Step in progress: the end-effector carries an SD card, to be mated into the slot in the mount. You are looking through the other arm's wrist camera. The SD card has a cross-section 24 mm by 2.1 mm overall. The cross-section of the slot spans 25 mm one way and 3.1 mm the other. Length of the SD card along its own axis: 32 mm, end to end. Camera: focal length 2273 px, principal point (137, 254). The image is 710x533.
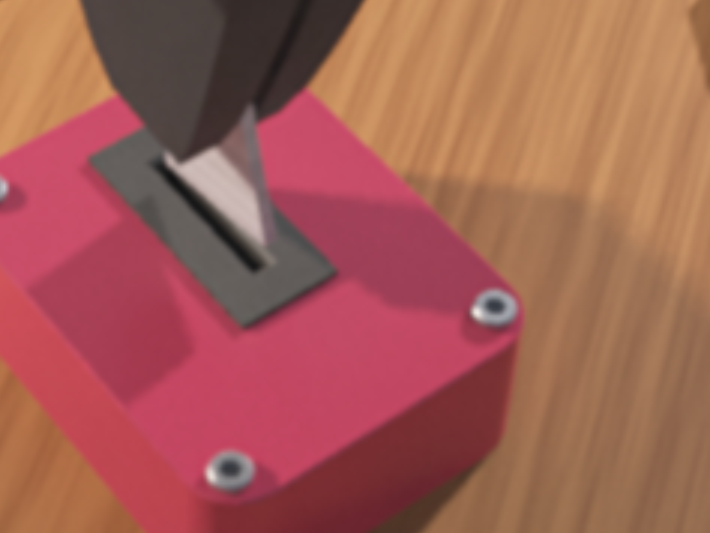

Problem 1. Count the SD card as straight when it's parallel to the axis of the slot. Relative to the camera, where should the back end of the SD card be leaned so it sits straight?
Toward the camera
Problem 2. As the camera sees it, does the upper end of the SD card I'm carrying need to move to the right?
Yes
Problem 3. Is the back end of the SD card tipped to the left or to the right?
left
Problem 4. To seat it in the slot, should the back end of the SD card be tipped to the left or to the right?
right
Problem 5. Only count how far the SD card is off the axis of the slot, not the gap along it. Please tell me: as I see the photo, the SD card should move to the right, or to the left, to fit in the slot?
To the left
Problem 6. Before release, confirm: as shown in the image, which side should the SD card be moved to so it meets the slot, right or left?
Left
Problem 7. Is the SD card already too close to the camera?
Yes
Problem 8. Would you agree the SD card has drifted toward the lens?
Yes
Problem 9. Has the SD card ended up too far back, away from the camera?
No
